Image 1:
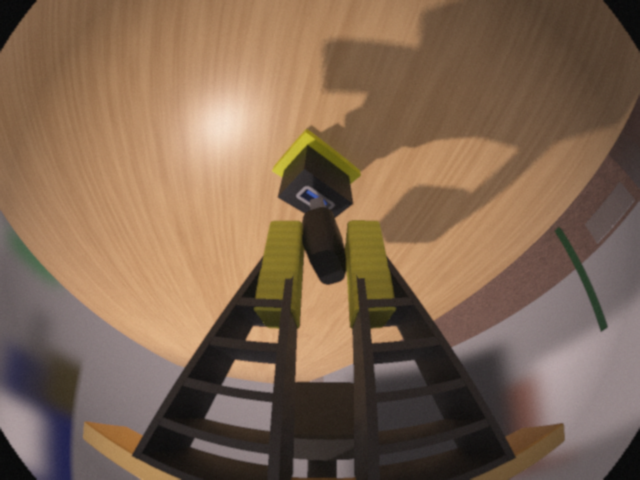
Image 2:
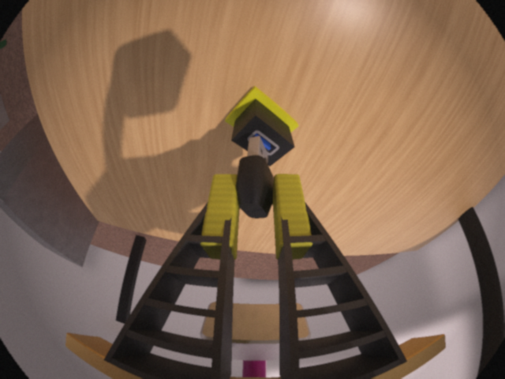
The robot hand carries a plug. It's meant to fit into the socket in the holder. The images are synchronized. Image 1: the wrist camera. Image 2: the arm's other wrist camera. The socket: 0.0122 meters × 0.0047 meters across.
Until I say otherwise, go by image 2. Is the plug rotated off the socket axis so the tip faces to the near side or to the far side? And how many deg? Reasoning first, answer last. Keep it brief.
If it were straight, the plug would be seen about 36° from end-on
It's seen about 48° from end-on
Its rear end leans 48 - 36 = 12° to the far side, so its tip points to the near side
=> 12° to the near side
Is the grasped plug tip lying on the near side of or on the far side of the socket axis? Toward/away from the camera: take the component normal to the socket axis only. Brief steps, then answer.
Image 2: tip at (259, 146), socket at (263, 143)
Image 1: tip at (321, 211), socket at (315, 200)
Let g be the gap along the axis, d the offset away from image 2's camera, and s the offset to the right in image 2
s ≈ -2.0 mm
In image 2 it looks 1.1 mm out along the axis: 0.58 g + 0.82 d + 0.02 s = 1.1
In image 1 it looks 3.8 mm out along the axis: 0.64 g - 0.76 d + 0.08 s = 3.8
Solving: g = 4.3 mm, d = -1.6 mm
=> near side
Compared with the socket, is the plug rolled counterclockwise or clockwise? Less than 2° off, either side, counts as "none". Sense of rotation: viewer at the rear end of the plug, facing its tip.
clockwise
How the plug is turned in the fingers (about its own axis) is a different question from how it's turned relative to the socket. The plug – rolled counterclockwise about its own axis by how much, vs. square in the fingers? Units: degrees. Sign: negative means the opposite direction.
19
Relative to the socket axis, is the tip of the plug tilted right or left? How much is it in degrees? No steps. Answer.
4° right
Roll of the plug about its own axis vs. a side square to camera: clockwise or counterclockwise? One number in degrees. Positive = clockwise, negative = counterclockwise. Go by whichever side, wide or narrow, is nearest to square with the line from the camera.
-21
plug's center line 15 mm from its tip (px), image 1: (324, 235)
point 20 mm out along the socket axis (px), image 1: (314, 241)
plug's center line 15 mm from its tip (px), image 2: (256, 175)
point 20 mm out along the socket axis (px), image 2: (265, 175)
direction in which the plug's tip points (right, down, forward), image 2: [0.08, -0.87, 0.48]
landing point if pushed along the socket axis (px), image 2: (258, 140)
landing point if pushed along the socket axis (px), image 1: (321, 203)
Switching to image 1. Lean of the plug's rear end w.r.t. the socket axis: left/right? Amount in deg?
3° right
